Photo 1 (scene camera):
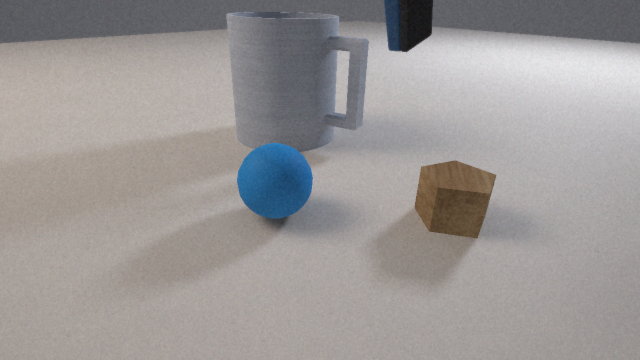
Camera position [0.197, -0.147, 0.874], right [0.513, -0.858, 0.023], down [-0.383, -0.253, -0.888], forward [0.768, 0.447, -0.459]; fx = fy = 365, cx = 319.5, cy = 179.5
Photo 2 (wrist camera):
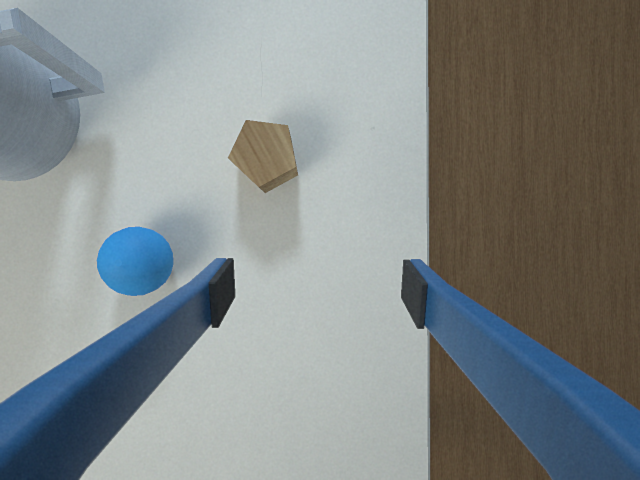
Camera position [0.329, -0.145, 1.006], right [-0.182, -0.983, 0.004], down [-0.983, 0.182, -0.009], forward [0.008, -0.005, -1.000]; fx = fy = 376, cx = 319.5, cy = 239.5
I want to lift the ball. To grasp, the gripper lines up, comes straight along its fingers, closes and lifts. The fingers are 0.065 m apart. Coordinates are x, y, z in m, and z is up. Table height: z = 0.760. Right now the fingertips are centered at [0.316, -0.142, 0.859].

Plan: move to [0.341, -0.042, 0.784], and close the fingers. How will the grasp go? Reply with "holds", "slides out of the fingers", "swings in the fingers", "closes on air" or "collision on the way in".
holds

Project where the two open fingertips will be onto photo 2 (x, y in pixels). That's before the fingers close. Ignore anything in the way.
[88, 255] and [199, 256]

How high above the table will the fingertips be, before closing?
0.024 m
